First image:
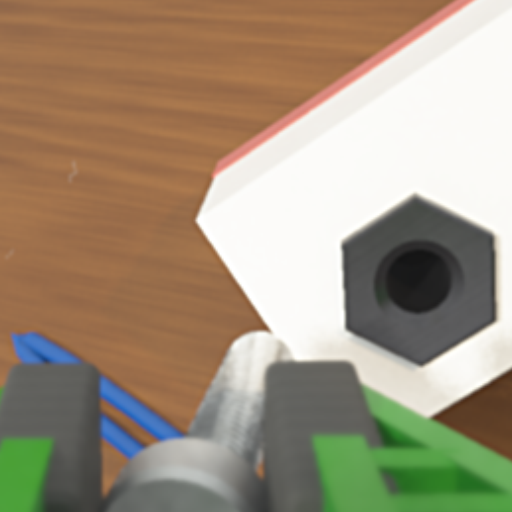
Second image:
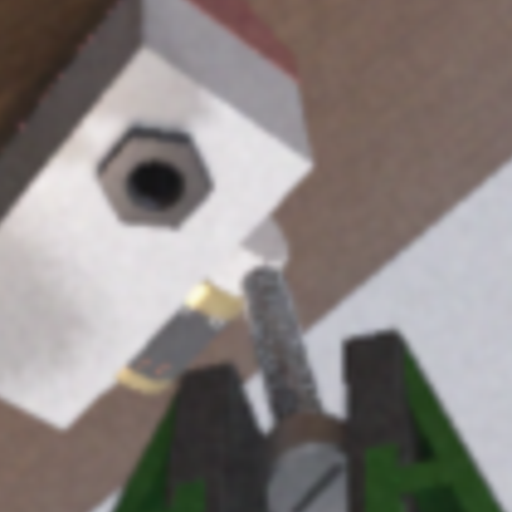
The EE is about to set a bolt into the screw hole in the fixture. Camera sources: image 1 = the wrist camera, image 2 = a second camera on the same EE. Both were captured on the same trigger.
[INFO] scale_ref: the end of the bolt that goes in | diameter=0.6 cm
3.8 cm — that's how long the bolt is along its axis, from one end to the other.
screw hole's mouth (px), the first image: (418, 284)
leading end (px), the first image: (261, 364)
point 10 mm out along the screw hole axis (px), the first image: (422, 309)
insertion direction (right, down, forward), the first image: [0.12, -0.35, 0.93]
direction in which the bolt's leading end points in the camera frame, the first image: [0.21, -0.38, 0.90]
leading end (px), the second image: (262, 283)
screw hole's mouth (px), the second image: (155, 185)
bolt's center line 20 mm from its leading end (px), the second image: (288, 379)
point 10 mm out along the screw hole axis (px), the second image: (155, 225)
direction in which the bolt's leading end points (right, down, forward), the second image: [-0.17, -0.59, 0.79]
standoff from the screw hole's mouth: 30 mm
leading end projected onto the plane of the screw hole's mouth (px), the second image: (248, 158)
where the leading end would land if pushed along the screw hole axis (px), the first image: (277, 282)
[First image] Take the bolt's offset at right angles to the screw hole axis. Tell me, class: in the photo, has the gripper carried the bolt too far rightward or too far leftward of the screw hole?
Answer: It has carried it too far leftward.
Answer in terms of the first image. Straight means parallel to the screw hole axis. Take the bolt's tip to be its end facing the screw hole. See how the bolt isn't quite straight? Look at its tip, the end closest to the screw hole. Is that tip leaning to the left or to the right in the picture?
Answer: Right
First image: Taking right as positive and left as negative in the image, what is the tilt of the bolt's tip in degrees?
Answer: 5.2°
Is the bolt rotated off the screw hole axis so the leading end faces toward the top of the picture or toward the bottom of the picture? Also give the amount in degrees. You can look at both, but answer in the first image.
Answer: up, 2.5 degrees
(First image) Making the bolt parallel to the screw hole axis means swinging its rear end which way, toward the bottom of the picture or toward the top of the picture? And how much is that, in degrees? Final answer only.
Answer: up, 2.5 degrees
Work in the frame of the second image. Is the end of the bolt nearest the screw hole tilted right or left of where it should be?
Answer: left
